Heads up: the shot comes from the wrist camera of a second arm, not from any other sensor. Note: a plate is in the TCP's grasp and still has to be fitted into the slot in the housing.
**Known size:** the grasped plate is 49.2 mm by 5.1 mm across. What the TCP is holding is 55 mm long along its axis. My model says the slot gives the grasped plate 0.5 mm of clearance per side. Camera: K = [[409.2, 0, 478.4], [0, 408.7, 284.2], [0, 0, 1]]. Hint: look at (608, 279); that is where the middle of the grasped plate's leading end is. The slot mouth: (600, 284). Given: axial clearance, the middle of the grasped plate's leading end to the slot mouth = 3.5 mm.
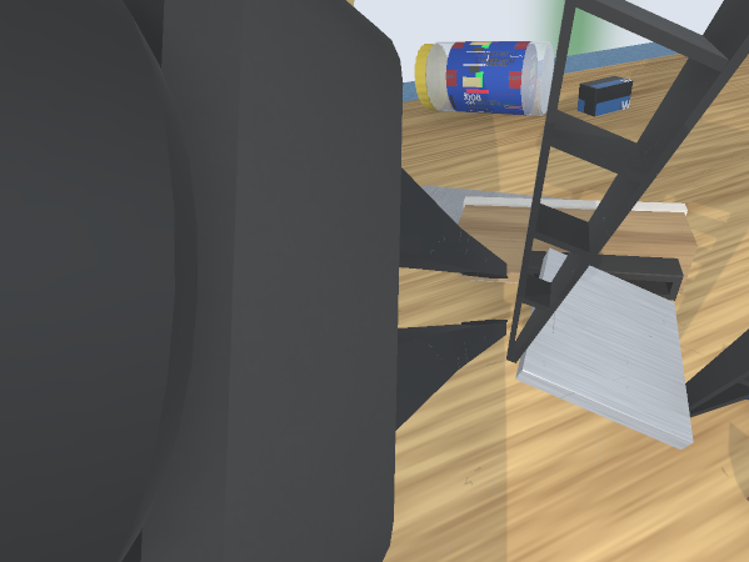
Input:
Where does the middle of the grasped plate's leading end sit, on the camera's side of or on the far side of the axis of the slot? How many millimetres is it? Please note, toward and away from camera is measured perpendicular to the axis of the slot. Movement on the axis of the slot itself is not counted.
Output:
5 mm to the camera's side
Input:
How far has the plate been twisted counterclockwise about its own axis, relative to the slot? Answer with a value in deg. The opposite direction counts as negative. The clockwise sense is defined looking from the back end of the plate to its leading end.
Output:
-22.2
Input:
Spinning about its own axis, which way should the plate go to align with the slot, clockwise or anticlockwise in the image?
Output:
It should go anticlockwise.
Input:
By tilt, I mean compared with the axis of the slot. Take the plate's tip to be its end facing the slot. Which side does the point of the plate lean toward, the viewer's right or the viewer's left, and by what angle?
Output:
The viewer's right, 4.9°
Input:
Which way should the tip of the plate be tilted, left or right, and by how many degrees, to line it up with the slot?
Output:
Left, 4.9 degrees
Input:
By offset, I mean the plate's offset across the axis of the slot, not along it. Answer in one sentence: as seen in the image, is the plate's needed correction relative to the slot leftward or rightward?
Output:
Its needed correction is leftward.
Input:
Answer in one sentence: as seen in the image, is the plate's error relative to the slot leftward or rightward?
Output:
Its error is rightward.
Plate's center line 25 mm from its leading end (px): (606, 329)
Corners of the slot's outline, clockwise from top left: (533, 273), (673, 282), (669, 294), (533, 285)
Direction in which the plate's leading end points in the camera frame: [0.25, -0.64, 0.72]
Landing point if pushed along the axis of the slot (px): (608, 273)
